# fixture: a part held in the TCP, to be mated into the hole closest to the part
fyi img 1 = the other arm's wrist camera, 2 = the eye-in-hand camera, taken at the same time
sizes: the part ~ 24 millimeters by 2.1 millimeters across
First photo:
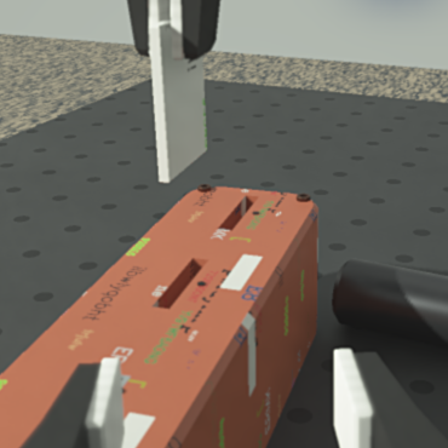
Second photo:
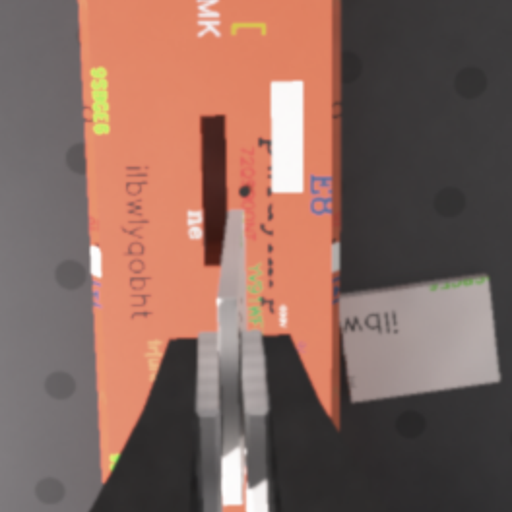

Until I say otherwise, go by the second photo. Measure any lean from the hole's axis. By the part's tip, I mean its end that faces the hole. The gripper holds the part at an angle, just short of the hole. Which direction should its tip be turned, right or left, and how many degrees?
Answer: Left, 2 degrees
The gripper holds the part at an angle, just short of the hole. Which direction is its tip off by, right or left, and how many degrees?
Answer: Right, 2 degrees
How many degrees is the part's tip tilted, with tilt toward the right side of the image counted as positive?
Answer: 2°
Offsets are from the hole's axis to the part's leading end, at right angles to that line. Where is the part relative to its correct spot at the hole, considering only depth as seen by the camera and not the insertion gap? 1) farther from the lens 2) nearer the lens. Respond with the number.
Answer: 1
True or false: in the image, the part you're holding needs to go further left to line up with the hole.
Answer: True
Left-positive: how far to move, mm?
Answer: 4.2 mm
